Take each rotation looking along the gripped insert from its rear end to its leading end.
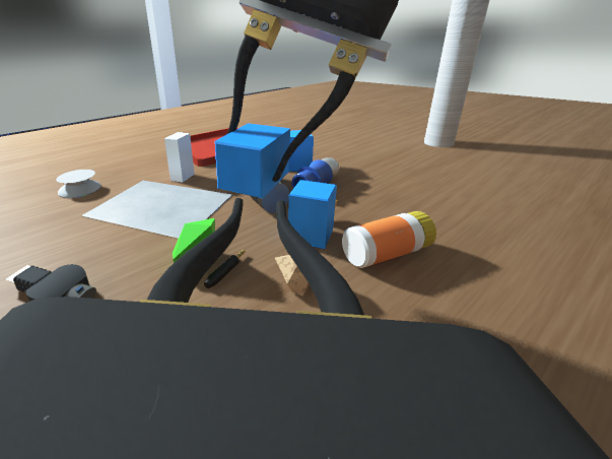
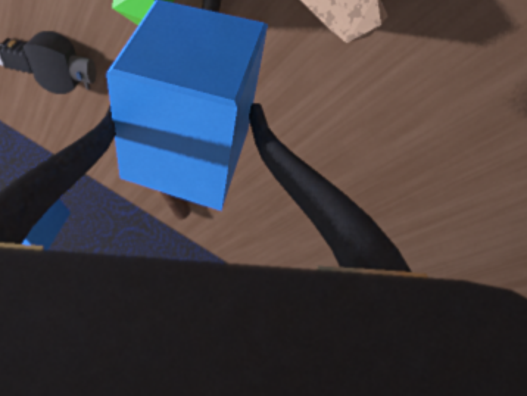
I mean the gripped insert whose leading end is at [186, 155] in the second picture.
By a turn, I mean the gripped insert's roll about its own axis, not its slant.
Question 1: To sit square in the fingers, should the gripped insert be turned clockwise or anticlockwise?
Anticlockwise
